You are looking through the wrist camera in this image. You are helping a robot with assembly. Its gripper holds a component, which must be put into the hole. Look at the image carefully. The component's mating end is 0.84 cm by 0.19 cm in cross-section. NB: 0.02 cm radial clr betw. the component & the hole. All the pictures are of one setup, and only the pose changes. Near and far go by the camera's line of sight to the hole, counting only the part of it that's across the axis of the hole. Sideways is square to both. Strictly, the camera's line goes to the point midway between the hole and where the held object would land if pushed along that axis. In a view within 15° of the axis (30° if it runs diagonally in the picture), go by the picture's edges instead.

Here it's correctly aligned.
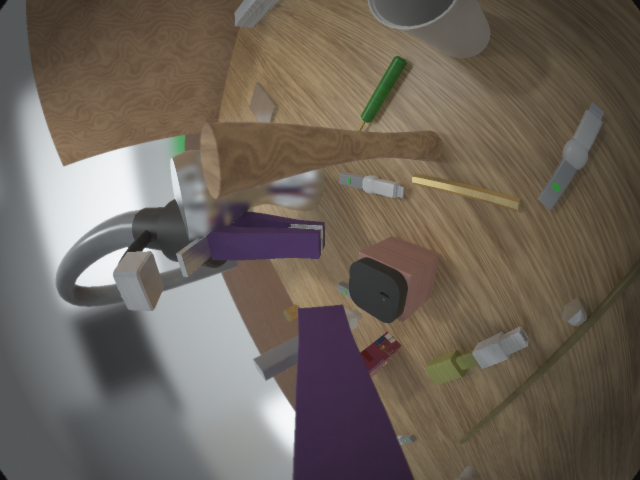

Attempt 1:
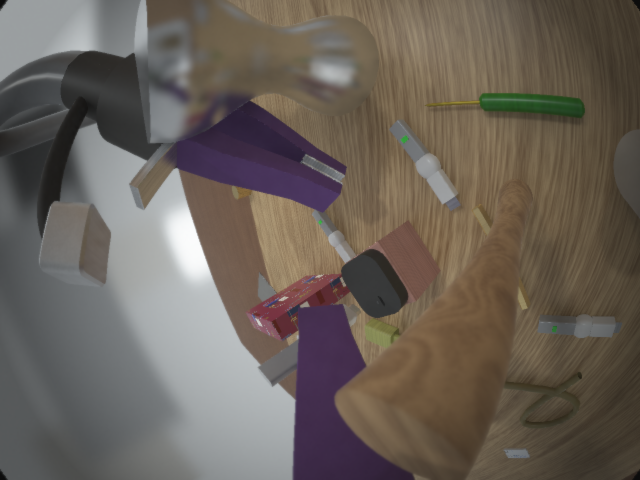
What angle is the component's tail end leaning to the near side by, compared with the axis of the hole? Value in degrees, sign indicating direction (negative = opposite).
0
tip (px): (356, 307)
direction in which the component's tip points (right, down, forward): [0.72, -0.38, 0.58]
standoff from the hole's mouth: 0.020 m

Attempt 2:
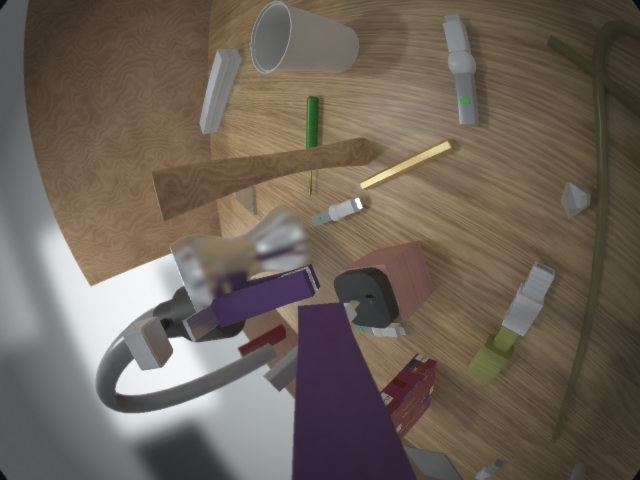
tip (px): (354, 301)
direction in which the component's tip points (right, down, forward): [0.67, -0.51, 0.55]
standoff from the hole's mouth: 0.011 m

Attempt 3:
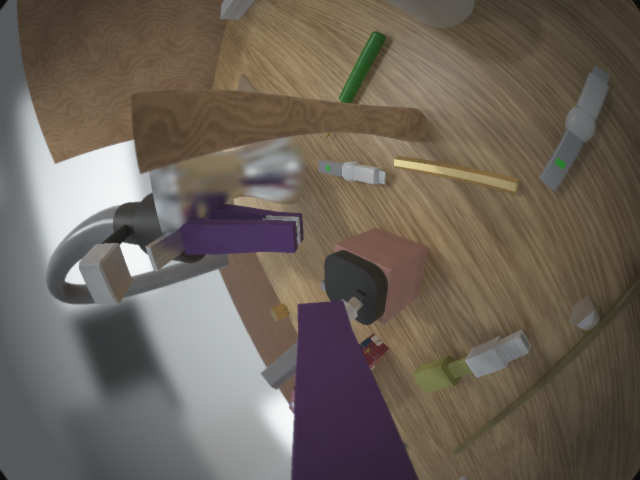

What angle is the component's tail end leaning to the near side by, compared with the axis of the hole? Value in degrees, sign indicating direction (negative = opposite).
-17
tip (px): (357, 299)
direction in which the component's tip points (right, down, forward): [0.72, -0.59, 0.37]
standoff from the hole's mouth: 0.004 m

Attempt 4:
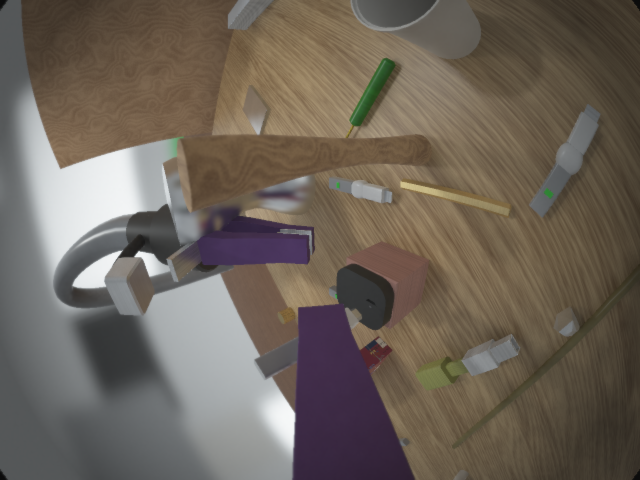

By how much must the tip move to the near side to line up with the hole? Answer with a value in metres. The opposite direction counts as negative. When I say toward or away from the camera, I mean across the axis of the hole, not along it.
-0.005

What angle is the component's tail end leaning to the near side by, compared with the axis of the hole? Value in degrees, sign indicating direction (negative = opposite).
0
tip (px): (358, 312)
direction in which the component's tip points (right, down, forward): [0.78, -0.28, 0.56]
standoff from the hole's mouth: 0.016 m

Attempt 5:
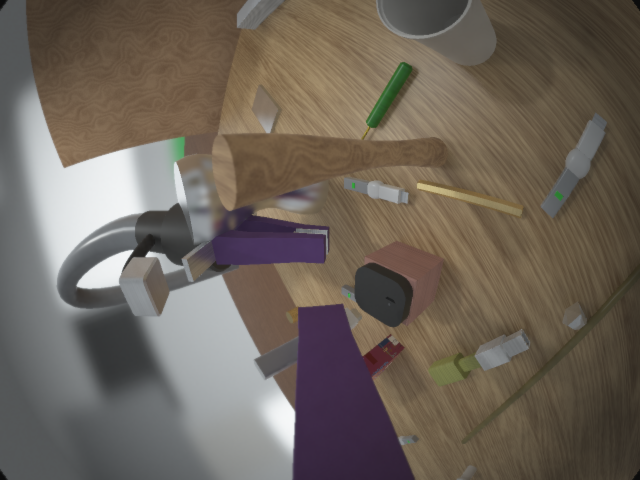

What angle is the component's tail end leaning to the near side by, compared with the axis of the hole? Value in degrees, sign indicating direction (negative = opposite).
0
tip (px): (358, 312)
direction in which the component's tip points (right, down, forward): [0.78, -0.28, 0.56]
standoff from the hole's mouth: 0.028 m

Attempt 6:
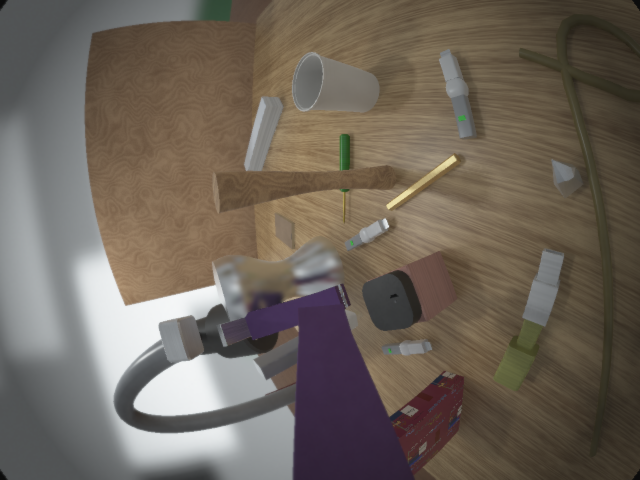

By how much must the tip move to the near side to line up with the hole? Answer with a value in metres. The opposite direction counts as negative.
0.001

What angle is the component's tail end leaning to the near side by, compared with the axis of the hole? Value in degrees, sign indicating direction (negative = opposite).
2
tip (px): (358, 312)
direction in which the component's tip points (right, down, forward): [0.78, -0.28, 0.56]
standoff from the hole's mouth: 0.029 m

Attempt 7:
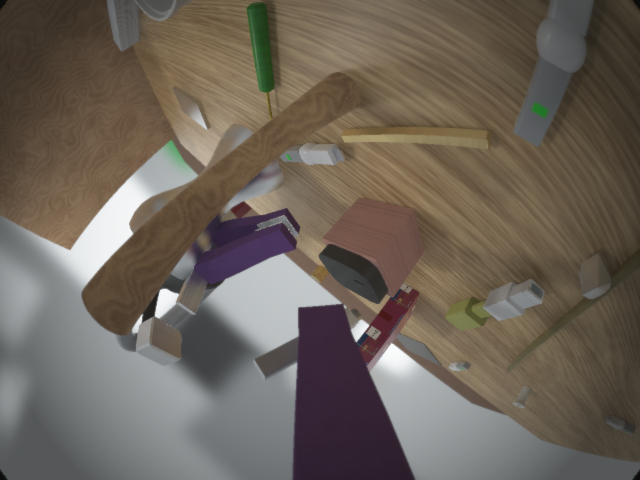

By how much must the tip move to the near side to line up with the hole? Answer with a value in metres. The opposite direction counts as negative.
0.004

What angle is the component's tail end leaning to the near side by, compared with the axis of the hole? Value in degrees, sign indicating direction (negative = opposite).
26
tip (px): (358, 312)
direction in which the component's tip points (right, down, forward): [0.78, -0.28, 0.56]
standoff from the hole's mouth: 0.014 m
